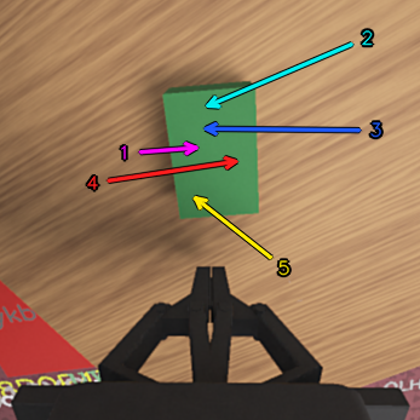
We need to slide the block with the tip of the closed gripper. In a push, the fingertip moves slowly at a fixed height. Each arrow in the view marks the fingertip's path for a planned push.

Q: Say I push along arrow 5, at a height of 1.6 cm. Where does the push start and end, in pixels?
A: From [270, 257] to [195, 198]

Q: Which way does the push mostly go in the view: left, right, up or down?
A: left

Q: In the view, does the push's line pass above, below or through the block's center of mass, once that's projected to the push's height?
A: Below it

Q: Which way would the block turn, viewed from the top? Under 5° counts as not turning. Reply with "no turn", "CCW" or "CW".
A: CW
